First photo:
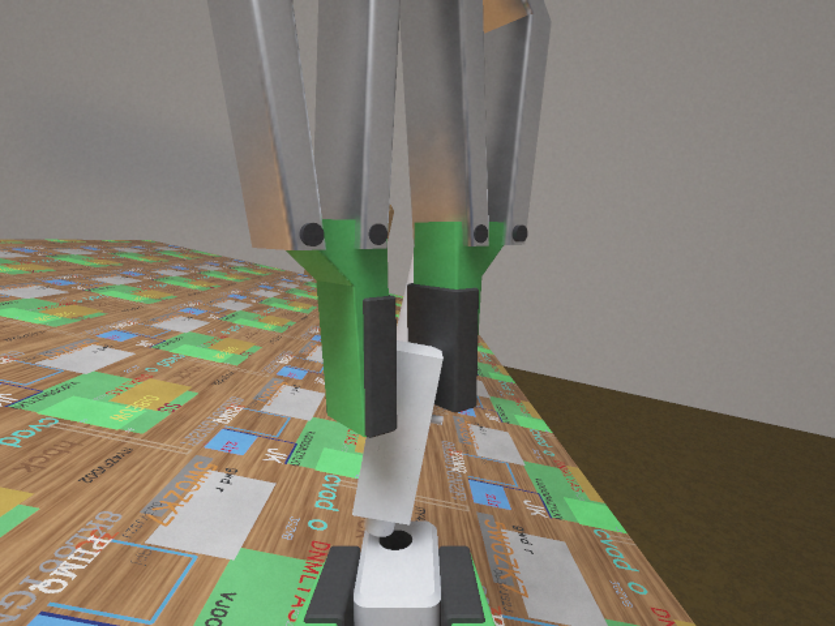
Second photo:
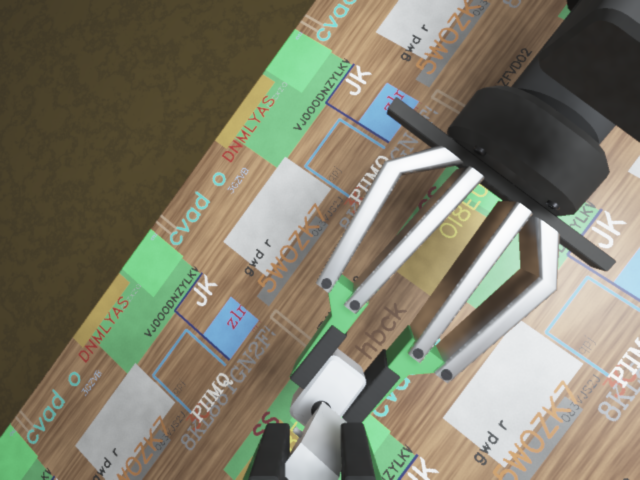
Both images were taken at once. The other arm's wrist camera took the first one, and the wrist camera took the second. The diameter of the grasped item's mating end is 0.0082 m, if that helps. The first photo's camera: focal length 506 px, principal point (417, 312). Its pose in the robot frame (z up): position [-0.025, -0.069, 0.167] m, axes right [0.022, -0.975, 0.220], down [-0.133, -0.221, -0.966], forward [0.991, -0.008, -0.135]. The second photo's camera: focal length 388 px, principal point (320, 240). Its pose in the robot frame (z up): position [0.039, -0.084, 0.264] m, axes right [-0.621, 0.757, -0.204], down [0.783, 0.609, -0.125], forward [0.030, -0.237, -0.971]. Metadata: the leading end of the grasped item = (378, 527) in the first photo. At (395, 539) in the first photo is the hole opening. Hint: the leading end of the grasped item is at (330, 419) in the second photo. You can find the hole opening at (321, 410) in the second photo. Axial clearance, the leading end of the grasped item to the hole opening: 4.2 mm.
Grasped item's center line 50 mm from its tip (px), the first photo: (412, 351)
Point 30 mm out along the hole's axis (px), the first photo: (394, 435)
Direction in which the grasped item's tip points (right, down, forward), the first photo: [-0.18, 0.97, 0.16]
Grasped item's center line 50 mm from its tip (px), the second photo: (309, 473)
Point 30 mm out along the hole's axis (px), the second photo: (320, 446)
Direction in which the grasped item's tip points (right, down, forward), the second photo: [0.16, 0.12, 0.98]
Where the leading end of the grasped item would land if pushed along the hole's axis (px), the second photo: (330, 415)
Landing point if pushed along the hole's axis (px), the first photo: (378, 542)
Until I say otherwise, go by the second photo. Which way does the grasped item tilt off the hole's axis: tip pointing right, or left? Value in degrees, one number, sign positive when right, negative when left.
8.2
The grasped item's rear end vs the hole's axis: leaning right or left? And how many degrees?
Left, 8.2°
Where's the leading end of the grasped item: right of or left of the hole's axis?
Right
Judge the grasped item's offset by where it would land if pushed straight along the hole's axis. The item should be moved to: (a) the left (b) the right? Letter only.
a
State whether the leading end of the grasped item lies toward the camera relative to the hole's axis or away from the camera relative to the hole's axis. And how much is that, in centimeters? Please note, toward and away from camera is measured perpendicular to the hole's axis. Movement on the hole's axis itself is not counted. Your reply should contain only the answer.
Away, 0.19 cm
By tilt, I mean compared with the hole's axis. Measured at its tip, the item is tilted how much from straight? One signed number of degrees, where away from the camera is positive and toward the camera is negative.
+6.7°
